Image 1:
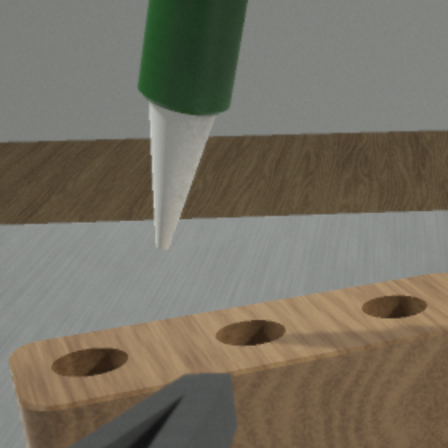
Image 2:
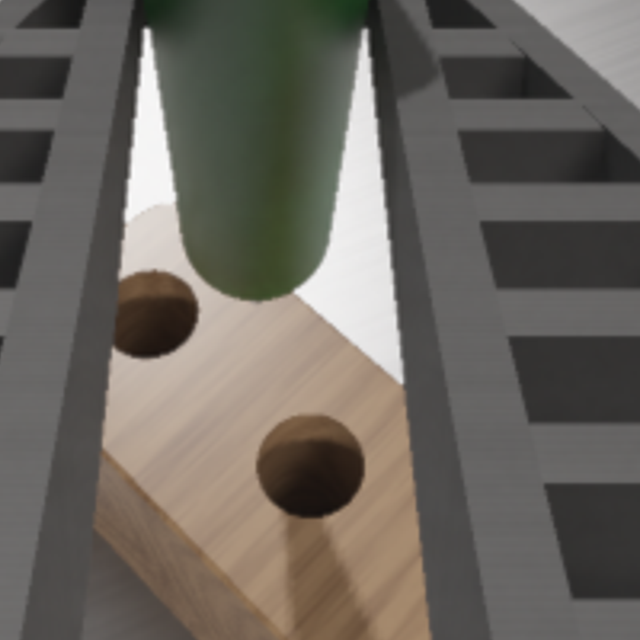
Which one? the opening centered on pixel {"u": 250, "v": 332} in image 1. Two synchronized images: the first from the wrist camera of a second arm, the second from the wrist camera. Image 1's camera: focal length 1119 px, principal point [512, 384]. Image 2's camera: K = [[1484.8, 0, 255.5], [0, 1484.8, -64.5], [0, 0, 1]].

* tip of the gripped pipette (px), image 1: [162, 246]
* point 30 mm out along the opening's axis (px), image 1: [233, 175]
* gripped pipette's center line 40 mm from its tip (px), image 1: [194, 25]
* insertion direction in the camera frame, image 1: [0.01, 0.91, 0.42]
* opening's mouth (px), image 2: [310, 464]
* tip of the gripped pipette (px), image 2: [256, 295]
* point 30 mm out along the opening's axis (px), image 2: [305, 340]
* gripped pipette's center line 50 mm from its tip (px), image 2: [256, 152]
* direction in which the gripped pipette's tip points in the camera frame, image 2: [0.00, 0.46, 0.89]
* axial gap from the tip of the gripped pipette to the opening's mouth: 0.018 m
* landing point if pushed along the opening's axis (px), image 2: [261, 368]
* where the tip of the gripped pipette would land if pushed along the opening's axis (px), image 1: [175, 336]

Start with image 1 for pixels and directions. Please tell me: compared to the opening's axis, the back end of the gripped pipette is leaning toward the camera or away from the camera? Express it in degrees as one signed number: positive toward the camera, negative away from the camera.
+7

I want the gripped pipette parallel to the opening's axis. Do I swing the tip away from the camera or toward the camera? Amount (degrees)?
toward, 7 deg

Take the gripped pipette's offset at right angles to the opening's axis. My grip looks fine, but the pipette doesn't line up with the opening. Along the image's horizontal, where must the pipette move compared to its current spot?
To the right of it.

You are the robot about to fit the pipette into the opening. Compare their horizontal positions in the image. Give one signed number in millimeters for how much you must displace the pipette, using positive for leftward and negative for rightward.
-14 mm

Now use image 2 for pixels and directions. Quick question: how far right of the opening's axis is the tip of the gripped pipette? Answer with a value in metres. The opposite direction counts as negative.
-0.005

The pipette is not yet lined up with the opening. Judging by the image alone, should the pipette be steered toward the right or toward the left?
Toward the right
